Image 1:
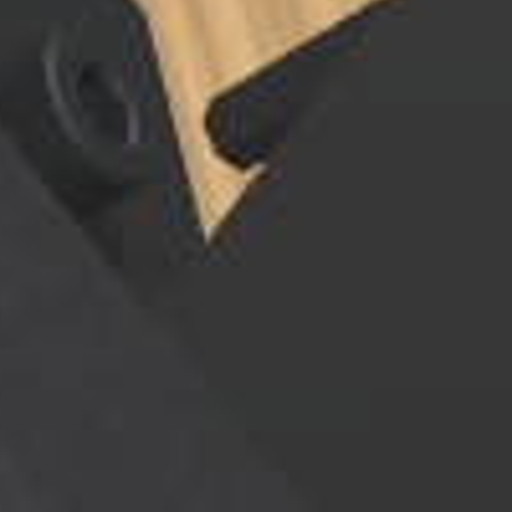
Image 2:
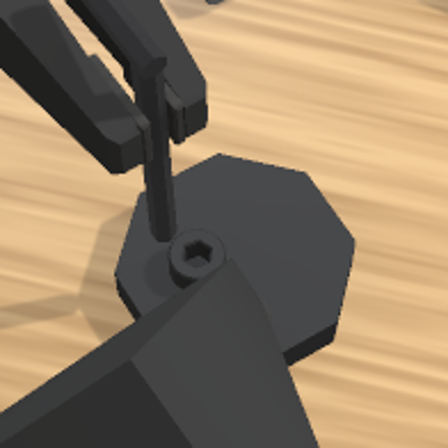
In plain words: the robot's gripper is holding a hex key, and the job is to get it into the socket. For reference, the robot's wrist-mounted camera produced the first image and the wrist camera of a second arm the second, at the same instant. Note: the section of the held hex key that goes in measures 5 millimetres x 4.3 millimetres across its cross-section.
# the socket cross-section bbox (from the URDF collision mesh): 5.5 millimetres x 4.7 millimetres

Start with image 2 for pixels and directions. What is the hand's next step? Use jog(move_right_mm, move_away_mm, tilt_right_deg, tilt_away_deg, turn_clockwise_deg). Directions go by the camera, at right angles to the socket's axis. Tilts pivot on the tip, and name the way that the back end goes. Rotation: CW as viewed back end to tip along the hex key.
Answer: jog(5.9, -1.4, 0, 0, -19)
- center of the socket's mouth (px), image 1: (108, 103)
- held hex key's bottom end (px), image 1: (223, 138)
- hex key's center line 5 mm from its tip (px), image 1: (291, 97)
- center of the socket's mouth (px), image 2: (196, 253)
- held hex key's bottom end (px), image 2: (163, 232)
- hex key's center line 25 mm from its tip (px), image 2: (156, 163)
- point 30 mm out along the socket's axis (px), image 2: (192, 172)
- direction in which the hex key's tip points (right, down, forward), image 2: [-0.06, 0.40, 0.91]
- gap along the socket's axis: 6.6 mm
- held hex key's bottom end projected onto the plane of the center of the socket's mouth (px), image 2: (165, 249)
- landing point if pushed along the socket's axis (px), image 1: (135, 192)
